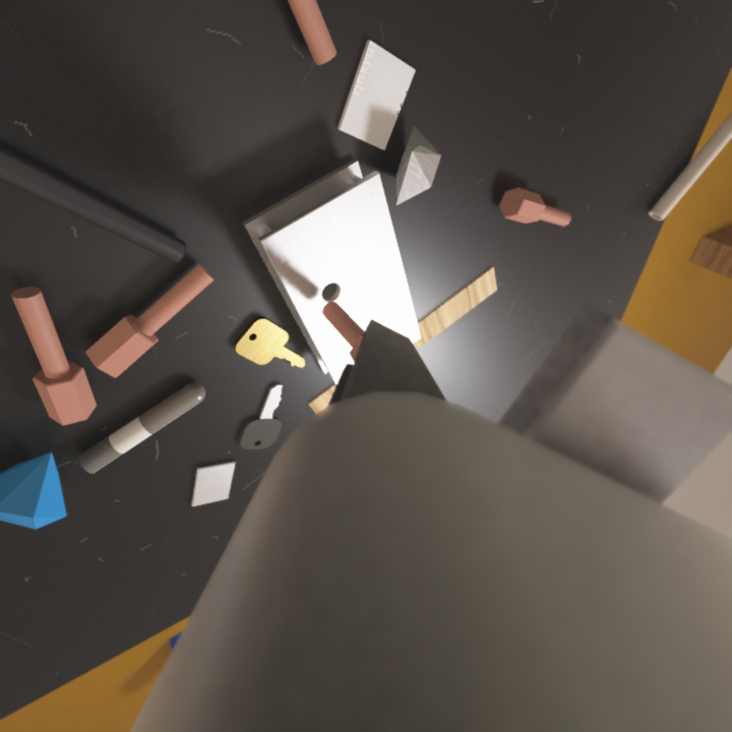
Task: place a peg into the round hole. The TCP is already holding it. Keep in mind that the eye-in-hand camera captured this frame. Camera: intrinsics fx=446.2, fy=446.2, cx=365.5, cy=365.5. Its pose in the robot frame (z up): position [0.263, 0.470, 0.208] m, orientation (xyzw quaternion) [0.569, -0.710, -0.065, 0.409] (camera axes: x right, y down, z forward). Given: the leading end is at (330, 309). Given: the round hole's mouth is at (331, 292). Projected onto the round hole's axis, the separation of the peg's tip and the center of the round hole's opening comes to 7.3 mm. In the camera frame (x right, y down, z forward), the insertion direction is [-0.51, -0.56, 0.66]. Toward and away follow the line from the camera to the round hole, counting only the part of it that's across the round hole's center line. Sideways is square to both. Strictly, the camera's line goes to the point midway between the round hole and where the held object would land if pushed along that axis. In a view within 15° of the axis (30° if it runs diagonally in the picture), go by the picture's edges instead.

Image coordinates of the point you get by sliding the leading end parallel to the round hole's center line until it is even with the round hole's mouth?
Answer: (323, 302)
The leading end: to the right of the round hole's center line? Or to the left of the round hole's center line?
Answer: Left
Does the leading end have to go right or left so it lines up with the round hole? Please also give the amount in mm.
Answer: 5.5 mm right
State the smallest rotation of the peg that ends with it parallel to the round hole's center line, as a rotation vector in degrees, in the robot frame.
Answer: [2, -3, 0]
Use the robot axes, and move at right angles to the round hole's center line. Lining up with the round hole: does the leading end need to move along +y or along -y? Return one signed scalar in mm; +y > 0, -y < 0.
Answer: -4.3
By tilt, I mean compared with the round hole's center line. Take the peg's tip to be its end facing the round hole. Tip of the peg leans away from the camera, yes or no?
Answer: Yes
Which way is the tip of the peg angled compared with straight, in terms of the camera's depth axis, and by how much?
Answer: Away from the camera, 4°
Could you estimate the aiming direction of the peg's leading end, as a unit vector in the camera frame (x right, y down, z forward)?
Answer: [-0.47, -0.53, 0.71]
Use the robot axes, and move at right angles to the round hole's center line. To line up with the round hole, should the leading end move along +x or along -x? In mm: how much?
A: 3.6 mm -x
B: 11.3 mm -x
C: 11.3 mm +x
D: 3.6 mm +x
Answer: D
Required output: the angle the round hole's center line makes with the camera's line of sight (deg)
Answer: 39
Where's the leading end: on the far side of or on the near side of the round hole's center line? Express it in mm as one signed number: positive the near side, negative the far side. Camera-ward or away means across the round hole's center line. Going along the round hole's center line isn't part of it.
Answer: -0.6
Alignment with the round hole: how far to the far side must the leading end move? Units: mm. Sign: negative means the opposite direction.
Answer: -0.6
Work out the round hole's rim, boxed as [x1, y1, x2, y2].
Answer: [322, 283, 340, 301]
